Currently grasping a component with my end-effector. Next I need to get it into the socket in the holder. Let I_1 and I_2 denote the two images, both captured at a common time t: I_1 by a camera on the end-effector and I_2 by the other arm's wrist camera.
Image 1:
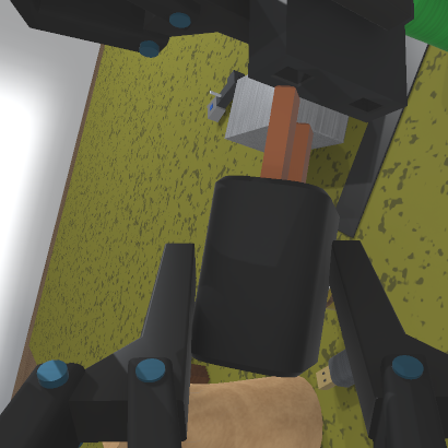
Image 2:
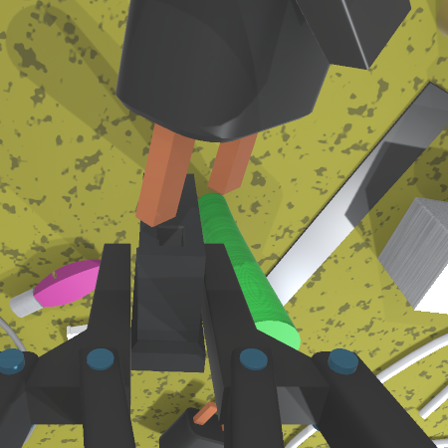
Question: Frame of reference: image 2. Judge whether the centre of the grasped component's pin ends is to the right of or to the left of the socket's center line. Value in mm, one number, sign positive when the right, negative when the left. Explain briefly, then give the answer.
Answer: Tip at [191, 202], socket at [170, 208]
Gap along the axis ≈ 4.6 mm
Pushed straight in, it lands at [190, 224]
Its miss has a component of 21.2 px to the right
Scale that way ≈ 5.04 px/mm
Offset = 21.2 / 5.04 = 4.2 mm
Answer: 4.2
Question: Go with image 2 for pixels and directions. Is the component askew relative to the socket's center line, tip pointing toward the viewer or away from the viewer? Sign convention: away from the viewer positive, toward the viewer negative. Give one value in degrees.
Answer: 2
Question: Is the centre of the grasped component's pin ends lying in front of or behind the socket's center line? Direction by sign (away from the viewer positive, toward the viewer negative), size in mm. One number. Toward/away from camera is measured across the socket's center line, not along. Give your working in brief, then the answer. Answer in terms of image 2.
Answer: Image 2: tip at [191, 202], socket at [170, 208]
Image 1: tip at [296, 110], socket at [331, 92]
Let g be the gap along the axis, d the offset away from image 2's camera, and s the offset to the right in image 2
s ≈ 4.2 mm
In image 2 it looks 1.2 mm out along the axis: 0.89 g + 0.45 d - 0.01 s = 1.2
In image 1 it looks -7.2 mm across the axis (right is positive): 0.65 d - 0.76 s = -7.2
Solving: g = 4.5 mm, d = -6.2 mm
Answer: -6.2
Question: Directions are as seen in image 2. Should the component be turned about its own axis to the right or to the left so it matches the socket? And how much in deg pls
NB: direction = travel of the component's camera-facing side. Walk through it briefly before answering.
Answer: Across its tip, its midline runs from [183, 198] to [200, 207]
Matched to the socket, that would run from [181, 200] to [202, 204]
So it's rolled about 40° to the left
Answer: right, 40°
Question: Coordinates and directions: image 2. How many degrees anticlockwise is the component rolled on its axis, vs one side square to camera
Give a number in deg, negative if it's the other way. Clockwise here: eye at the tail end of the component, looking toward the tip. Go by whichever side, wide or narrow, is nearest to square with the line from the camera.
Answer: -30
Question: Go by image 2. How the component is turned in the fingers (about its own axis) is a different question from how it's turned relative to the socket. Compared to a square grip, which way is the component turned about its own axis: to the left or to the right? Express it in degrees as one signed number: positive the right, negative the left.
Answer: 15
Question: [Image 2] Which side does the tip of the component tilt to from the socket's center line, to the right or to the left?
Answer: left
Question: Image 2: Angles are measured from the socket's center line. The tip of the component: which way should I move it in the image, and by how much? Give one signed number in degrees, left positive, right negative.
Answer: -10°
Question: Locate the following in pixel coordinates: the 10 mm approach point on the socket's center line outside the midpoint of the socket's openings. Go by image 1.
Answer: [331, 136]
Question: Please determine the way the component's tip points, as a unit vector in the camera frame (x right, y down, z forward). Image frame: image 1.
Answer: [0.16, -0.98, 0.06]
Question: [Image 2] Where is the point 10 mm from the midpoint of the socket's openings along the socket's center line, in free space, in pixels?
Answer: [172, 162]
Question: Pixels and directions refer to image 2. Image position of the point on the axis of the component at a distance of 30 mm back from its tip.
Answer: [237, 38]
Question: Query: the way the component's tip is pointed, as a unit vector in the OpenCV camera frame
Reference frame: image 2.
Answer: [-0.18, 0.82, 0.55]
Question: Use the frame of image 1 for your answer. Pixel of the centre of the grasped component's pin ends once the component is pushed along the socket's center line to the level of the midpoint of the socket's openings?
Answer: [296, 90]
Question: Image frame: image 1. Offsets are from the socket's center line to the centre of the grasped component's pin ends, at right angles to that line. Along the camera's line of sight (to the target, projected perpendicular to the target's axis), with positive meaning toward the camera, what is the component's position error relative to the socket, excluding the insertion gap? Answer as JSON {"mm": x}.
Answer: {"mm": 1.7}
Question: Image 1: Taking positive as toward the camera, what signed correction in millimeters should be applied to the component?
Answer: -1.7 mm
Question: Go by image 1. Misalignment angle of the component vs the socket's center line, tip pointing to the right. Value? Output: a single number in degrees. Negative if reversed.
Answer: 9
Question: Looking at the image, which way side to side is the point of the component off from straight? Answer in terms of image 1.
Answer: Right
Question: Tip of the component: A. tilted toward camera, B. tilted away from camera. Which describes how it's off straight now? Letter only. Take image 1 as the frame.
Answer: A
